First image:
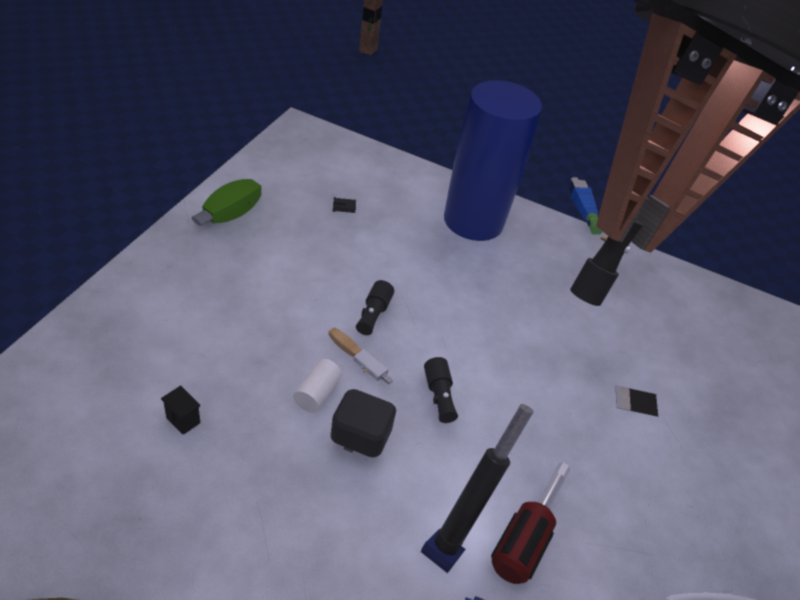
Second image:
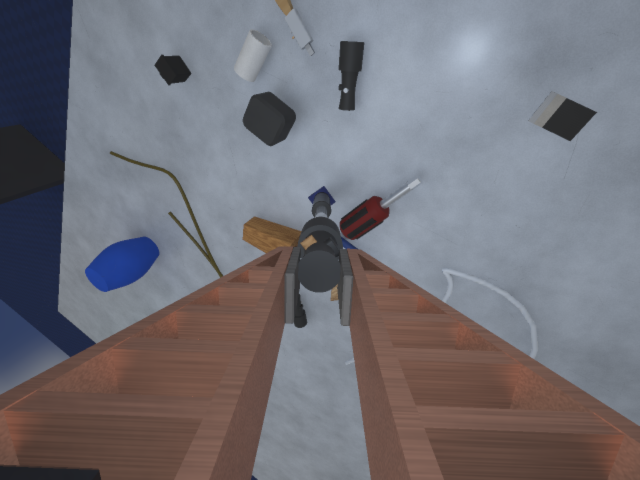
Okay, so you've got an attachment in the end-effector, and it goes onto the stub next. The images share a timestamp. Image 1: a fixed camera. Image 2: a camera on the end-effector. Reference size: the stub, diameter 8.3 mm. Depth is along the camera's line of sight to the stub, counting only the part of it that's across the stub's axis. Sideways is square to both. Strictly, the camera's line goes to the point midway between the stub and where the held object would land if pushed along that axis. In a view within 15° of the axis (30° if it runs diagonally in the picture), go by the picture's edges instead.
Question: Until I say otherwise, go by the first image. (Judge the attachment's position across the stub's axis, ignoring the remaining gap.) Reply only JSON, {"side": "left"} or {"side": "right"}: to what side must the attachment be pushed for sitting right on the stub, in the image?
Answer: {"side": "right"}
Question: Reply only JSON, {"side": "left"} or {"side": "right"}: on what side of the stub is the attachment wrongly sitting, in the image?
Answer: {"side": "left"}
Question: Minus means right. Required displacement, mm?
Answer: -3 mm
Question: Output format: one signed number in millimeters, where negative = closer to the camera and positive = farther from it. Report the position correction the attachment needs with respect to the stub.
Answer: -4
